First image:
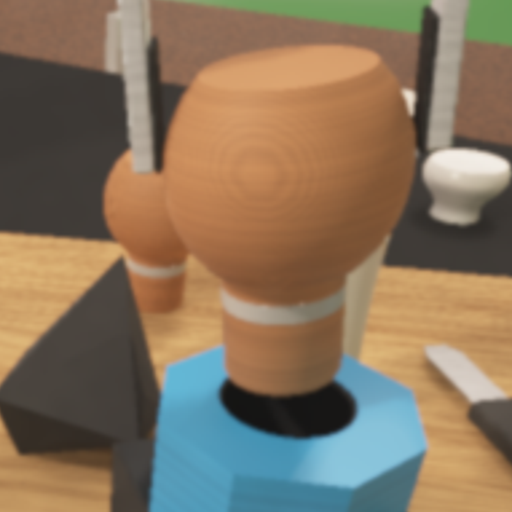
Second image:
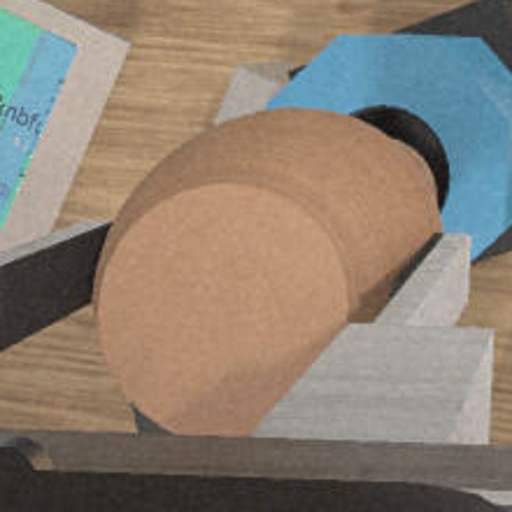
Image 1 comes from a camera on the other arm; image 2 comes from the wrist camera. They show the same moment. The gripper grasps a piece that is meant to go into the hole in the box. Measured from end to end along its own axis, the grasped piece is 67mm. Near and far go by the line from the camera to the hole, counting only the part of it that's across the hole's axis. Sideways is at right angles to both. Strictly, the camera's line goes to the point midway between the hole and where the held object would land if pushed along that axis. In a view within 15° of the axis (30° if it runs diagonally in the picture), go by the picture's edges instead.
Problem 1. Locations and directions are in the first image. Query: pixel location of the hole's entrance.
(287, 399)
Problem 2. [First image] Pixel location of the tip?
(282, 366)
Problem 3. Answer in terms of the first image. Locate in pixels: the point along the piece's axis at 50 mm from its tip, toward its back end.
(285, 156)
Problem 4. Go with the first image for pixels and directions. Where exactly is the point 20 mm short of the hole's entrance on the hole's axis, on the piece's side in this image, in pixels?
(302, 325)
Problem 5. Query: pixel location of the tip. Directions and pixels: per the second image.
(376, 196)
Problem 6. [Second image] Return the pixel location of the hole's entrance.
(381, 176)
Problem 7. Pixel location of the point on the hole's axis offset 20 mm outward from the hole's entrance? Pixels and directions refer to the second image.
(338, 195)
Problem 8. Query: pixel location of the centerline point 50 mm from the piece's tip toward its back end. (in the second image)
(278, 268)
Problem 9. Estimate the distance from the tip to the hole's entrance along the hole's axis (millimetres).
7.3 mm
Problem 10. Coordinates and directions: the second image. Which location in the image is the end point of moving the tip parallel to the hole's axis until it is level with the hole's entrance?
(390, 189)
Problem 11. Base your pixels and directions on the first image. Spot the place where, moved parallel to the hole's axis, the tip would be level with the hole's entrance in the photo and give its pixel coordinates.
(277, 392)
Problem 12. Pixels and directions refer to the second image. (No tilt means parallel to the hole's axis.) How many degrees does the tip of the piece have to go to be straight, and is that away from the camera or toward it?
7°, toward the camera
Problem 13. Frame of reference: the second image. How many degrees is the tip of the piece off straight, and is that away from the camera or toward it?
7°, away from the camera
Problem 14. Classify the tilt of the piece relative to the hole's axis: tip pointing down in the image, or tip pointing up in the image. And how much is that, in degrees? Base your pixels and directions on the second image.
up, 4°
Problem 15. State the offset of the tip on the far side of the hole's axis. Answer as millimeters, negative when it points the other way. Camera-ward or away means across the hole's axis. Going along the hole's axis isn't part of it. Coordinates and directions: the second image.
-0.8
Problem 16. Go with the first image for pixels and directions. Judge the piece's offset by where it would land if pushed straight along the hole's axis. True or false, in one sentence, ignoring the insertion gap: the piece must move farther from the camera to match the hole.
False, it must not move farther from the camera.
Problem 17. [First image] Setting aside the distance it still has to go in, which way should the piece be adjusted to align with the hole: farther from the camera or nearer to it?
Nearer
